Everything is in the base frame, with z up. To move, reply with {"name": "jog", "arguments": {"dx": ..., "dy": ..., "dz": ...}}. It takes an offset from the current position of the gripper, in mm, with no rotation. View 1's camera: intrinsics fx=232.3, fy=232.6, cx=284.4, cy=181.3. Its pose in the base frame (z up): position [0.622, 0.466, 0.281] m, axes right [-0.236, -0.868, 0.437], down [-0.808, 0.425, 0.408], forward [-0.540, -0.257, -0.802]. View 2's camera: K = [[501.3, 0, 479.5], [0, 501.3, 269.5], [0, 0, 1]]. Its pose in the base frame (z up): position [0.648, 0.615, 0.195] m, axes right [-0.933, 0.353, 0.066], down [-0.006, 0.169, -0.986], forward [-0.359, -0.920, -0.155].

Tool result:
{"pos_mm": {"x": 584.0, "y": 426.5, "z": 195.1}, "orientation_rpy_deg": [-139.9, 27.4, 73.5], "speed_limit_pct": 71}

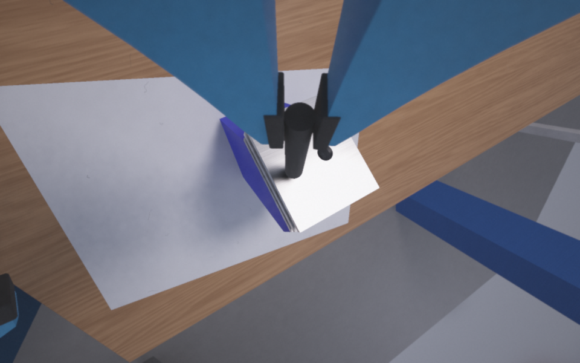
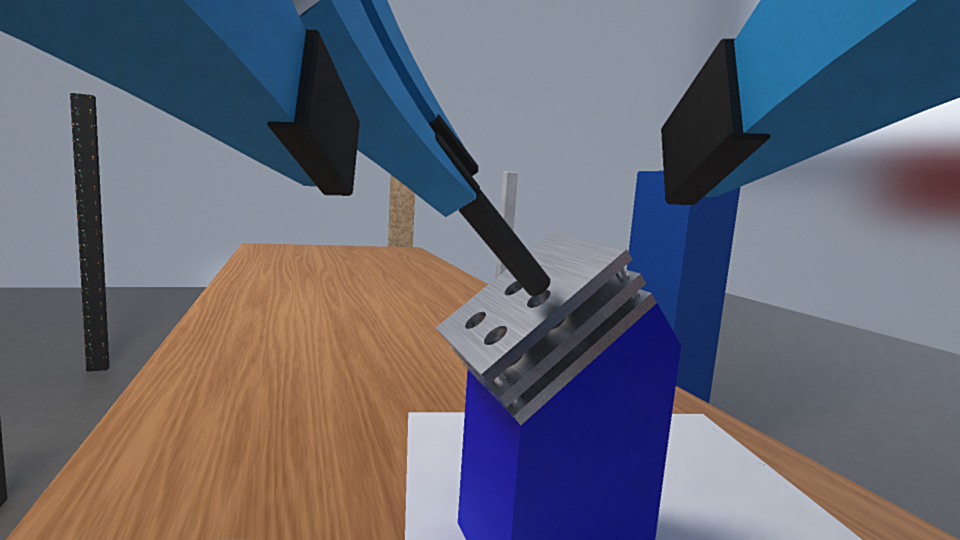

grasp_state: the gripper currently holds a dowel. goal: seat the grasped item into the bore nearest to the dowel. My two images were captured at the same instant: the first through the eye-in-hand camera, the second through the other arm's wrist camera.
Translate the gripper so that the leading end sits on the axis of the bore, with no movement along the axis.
{"name": "jog", "arguments": {"dx": 1.9, "dy": -3.7, "dz": -1.6}}
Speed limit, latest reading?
71%
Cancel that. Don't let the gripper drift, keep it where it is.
{"name": "jog", "arguments": {"dx": 0.0, "dy": 0.0, "dz": 0.0}}
